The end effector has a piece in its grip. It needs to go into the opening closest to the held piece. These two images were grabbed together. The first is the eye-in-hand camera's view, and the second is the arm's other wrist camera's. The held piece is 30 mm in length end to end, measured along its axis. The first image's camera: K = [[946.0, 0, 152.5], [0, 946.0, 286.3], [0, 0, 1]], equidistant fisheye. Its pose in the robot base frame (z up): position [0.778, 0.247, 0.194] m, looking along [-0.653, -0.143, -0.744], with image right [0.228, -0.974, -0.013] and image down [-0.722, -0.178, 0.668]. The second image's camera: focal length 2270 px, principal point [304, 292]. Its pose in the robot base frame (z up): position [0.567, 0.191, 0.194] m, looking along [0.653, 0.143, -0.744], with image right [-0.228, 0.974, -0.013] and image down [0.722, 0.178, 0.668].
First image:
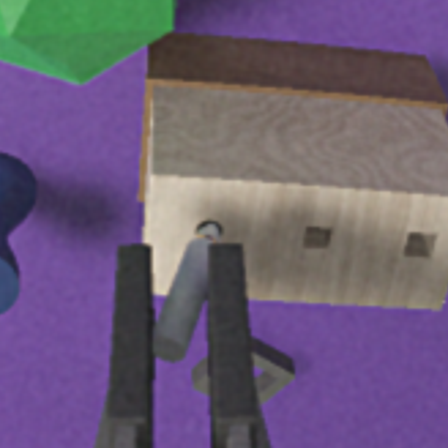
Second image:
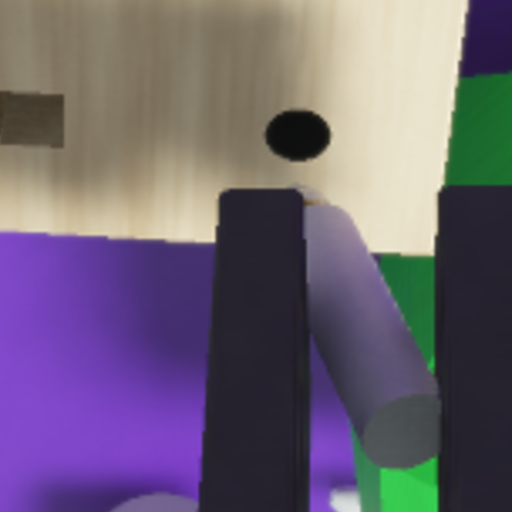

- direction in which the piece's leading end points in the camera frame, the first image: [0.29, -0.71, 0.65]
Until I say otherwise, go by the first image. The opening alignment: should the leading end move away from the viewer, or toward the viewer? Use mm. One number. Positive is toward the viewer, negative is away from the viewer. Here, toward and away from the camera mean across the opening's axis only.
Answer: -3.3
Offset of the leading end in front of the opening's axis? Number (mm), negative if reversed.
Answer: 3.3
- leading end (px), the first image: [212, 228]
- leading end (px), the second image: [293, 195]
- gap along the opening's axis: 3.2 mm
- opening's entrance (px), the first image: [209, 231]
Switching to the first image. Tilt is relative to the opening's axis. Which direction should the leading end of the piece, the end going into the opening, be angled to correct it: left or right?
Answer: left
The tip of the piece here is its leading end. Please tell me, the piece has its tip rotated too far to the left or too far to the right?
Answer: Too far to the right.
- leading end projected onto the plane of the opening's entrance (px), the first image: [211, 217]
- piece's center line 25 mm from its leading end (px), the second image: [388, 391]
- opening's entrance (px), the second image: [298, 135]
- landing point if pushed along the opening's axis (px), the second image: [294, 168]
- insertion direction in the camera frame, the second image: [0.01, -0.67, 0.74]
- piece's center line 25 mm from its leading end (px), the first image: [174, 329]
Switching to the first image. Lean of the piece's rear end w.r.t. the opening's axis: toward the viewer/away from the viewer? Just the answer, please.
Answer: away
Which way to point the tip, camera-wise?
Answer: Away from the camera.
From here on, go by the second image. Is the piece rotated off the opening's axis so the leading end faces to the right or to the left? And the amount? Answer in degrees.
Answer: left, 15.9°
